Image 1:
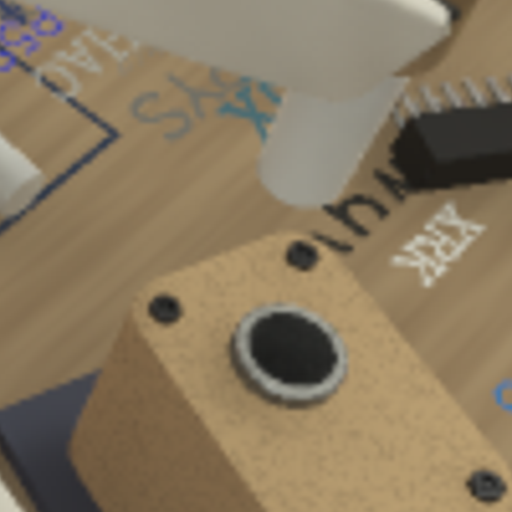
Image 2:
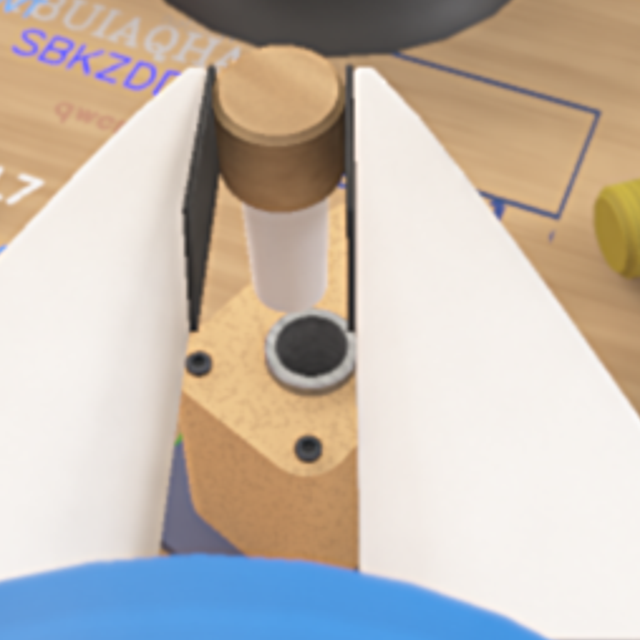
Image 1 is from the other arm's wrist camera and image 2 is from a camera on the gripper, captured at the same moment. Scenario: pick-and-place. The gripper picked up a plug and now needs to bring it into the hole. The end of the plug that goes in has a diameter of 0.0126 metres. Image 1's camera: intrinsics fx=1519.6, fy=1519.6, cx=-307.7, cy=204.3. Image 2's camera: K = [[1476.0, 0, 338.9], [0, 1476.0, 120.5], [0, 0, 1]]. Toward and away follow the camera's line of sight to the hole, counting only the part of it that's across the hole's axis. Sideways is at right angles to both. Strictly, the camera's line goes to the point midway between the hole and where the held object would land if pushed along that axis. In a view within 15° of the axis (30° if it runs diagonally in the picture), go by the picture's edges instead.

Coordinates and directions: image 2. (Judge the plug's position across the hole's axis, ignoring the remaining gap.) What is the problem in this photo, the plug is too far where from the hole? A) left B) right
A

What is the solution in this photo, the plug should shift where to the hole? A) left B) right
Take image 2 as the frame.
B

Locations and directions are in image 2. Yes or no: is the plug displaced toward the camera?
Yes

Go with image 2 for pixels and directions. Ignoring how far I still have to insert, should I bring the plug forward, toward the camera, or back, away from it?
I should bring it back.

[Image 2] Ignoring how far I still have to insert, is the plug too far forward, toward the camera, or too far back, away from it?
It's too far forward.

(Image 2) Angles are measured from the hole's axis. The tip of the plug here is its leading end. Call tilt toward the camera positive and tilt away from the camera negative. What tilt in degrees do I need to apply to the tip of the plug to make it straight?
+1.6°

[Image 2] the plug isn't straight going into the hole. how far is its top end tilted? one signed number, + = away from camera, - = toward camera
-1.6°

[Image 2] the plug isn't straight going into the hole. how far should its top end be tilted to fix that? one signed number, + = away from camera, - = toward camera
+1.6°
